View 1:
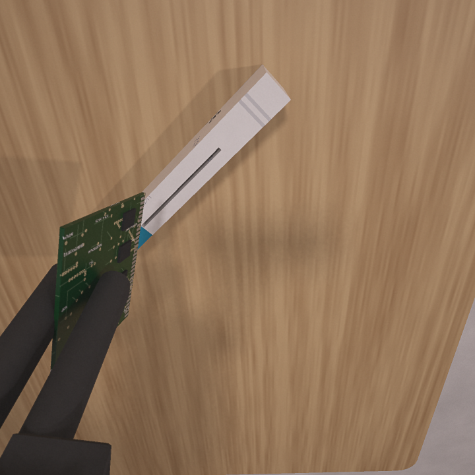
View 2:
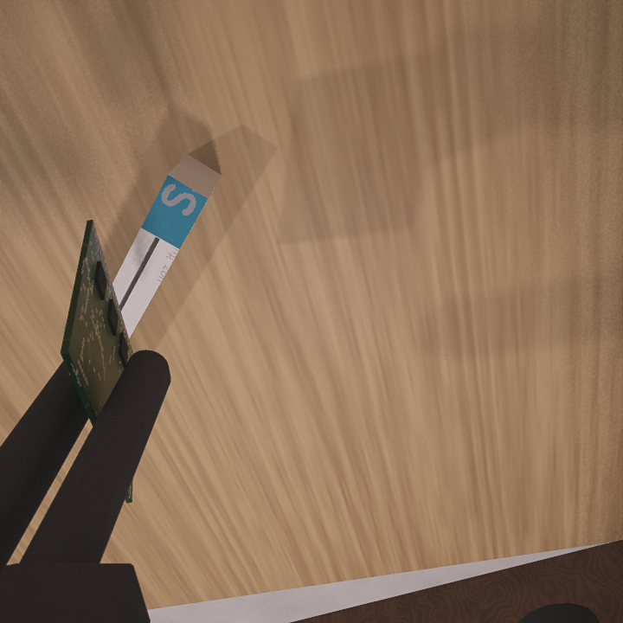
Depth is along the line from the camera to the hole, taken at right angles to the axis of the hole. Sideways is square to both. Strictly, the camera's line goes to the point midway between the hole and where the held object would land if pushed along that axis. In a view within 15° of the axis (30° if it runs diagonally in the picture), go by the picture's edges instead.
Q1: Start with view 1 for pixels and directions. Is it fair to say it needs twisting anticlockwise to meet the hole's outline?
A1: No
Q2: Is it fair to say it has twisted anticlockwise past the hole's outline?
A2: Yes
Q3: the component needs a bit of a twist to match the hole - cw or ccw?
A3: cw
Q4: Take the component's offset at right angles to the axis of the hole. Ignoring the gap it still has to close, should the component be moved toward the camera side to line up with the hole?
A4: Yes
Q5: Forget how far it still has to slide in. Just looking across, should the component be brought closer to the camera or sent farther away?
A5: closer
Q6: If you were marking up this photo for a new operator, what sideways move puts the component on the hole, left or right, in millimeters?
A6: Right, 8.0 mm
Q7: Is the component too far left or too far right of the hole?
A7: left
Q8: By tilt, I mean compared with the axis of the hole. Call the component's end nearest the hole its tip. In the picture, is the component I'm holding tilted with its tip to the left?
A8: No
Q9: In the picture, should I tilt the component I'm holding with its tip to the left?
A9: Yes
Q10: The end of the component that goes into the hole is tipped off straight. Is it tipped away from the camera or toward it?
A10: away
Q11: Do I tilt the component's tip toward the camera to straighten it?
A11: Yes.
